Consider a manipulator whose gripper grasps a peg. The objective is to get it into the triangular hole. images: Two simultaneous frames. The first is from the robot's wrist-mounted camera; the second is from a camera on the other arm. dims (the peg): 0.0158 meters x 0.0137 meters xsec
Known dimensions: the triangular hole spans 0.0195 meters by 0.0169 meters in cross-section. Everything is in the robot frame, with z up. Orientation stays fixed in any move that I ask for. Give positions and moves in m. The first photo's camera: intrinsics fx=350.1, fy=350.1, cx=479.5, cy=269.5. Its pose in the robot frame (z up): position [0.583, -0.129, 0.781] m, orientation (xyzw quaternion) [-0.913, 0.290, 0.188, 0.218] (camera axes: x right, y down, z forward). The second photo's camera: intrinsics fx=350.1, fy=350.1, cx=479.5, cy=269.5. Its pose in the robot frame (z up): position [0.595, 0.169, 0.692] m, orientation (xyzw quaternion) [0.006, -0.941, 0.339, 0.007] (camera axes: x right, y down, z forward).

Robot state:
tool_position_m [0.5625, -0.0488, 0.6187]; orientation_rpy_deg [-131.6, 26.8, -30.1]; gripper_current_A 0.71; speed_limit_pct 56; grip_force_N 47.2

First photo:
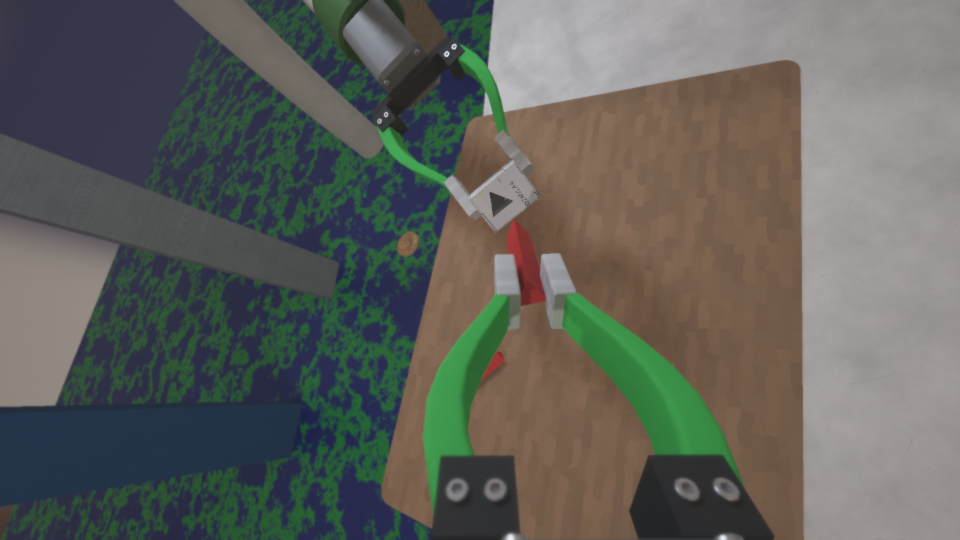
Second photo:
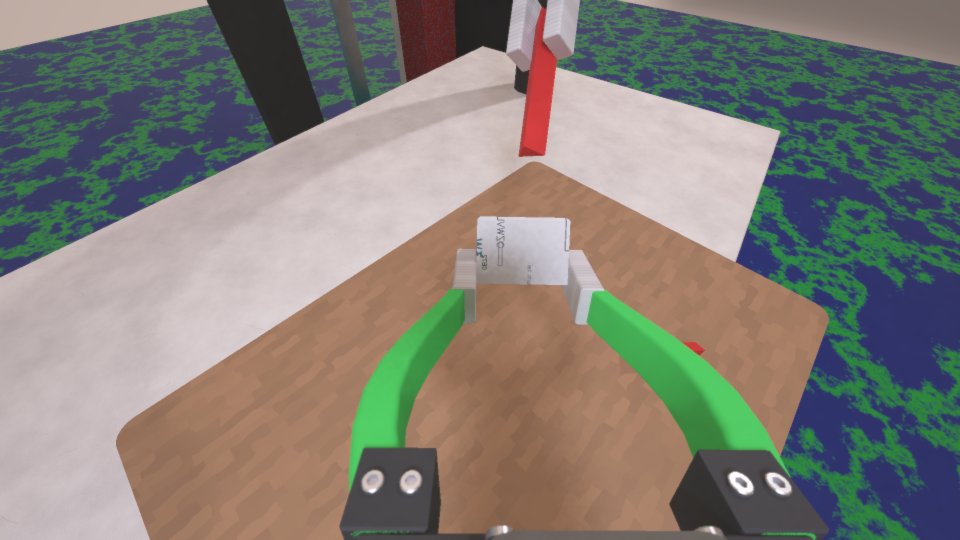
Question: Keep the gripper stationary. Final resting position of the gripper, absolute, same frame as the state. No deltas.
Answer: [0.5625, -0.0488, 0.6187]
